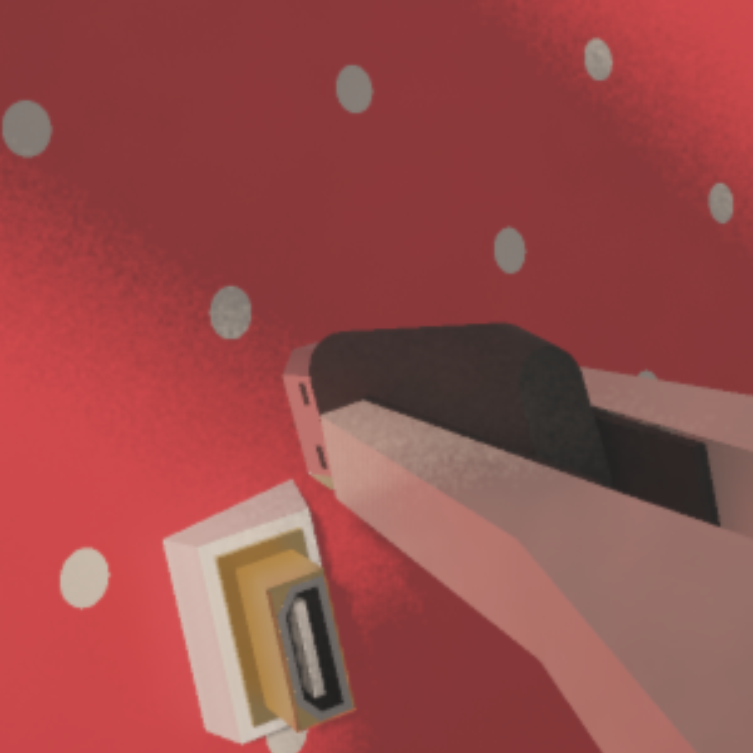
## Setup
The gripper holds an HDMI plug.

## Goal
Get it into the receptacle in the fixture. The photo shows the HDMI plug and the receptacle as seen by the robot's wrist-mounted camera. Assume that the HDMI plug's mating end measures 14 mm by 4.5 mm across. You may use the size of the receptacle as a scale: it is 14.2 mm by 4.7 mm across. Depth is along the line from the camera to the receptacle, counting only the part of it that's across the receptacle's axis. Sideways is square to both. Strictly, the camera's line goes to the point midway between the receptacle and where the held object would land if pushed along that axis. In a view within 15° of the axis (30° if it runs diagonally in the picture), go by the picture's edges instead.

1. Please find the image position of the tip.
[314, 417]
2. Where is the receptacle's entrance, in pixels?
[312, 651]
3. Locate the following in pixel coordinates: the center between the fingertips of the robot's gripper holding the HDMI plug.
[413, 421]
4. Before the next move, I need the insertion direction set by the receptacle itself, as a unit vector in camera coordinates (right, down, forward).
[-0.34, 0.06, 0.94]
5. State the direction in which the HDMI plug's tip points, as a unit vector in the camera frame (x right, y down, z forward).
[-0.36, 0.18, 0.91]
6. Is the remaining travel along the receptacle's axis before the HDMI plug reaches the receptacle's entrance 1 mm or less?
No
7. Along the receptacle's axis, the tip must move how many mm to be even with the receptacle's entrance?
26.5 mm
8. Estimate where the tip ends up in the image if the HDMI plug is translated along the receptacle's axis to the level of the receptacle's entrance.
[219, 382]
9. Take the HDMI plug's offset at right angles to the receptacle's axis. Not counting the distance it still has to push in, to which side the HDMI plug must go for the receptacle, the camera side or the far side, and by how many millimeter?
To the far side, 26.0 mm.
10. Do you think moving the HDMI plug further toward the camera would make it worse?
Yes
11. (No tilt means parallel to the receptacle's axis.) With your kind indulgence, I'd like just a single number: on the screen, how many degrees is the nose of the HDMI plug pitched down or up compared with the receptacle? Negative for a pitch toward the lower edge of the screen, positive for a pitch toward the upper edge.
-7°
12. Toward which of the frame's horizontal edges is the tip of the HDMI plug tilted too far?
Toward the bottom edge
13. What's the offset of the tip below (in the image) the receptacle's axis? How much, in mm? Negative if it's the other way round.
-21.4
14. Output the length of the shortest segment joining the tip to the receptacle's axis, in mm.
33.6
